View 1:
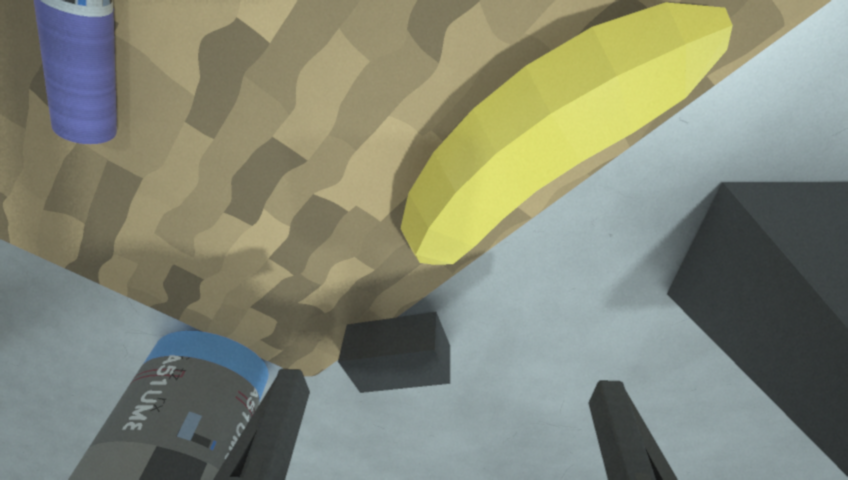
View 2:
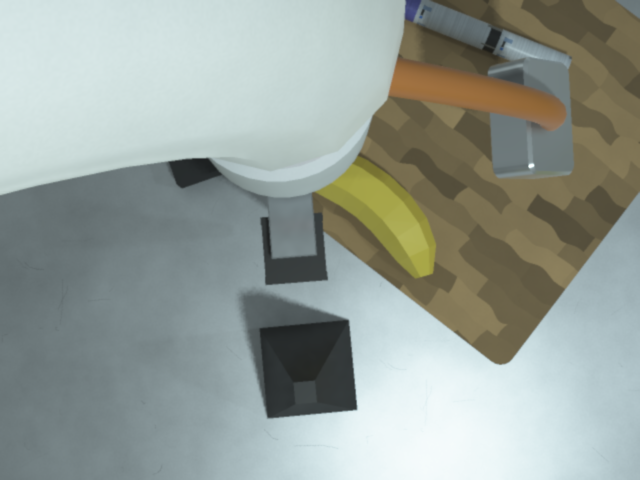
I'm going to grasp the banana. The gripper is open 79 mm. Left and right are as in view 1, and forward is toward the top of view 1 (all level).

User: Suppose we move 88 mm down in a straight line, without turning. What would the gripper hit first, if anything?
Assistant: The table
